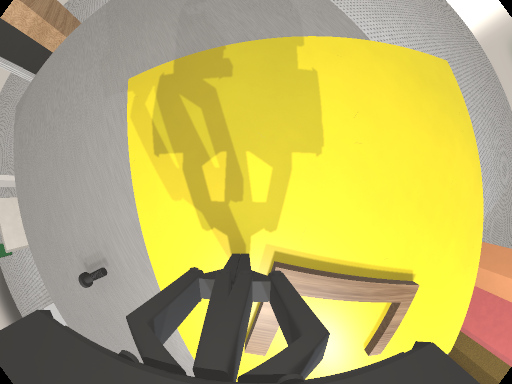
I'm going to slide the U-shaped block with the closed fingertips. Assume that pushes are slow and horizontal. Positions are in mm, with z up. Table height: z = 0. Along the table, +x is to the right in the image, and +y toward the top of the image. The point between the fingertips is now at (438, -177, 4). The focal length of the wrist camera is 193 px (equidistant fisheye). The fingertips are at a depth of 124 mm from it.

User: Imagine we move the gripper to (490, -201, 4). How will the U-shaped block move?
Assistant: It slides along with almost no turn.

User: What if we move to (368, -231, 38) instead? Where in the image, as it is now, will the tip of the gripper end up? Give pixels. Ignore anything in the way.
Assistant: (142, 336)

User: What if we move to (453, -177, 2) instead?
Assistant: (263, 260)

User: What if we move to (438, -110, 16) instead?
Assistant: (238, 158)
